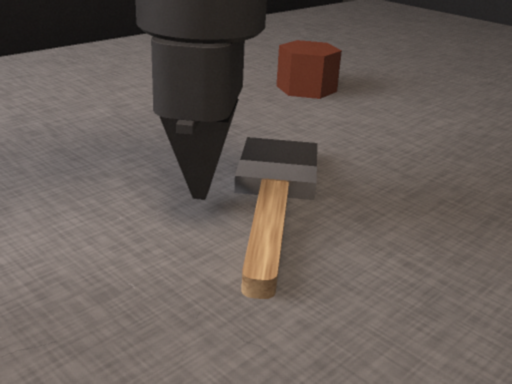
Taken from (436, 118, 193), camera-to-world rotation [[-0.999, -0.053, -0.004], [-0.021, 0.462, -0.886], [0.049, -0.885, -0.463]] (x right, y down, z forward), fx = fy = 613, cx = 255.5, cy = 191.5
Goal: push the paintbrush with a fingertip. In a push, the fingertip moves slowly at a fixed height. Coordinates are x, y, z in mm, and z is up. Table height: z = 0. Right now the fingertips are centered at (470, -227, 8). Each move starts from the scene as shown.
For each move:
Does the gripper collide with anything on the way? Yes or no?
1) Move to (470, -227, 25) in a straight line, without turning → No
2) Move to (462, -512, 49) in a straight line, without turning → No
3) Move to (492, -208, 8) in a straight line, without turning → No
